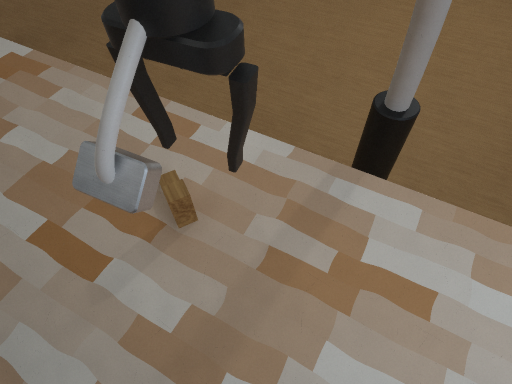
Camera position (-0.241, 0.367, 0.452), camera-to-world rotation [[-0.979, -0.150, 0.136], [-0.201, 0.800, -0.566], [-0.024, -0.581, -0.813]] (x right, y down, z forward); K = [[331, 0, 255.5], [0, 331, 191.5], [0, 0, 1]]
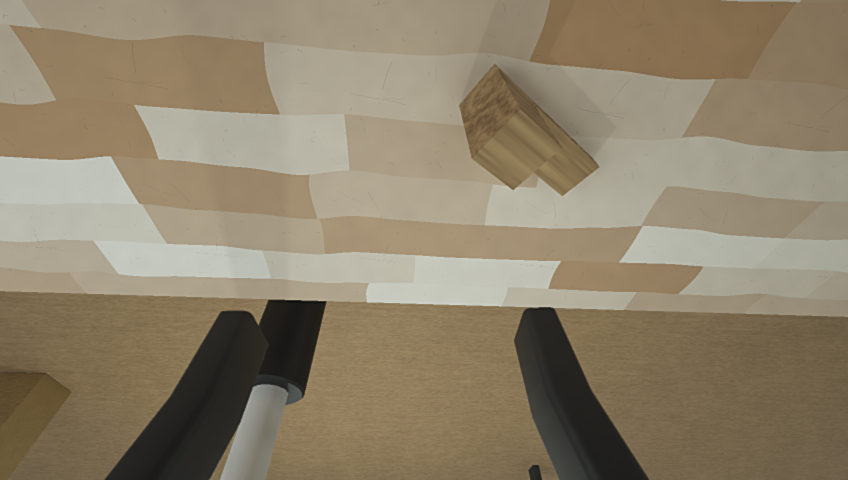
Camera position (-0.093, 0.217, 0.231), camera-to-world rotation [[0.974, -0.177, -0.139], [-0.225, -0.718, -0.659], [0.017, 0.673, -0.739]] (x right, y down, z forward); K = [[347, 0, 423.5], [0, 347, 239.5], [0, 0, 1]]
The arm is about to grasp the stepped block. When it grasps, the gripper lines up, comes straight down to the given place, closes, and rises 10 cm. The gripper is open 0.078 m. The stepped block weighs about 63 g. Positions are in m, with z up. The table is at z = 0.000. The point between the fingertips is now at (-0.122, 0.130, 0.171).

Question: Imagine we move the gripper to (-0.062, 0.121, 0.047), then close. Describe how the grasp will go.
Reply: It's held firmly, and lifts cleanly.

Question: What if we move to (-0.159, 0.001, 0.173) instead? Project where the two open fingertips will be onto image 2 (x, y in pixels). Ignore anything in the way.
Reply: (323, 469) and (463, 466)

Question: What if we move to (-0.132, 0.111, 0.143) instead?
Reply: (286, 299) and (480, 297)

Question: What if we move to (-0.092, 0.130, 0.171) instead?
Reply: (357, 314) and (624, 311)

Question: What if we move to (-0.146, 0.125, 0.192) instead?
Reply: (169, 416) and (450, 412)
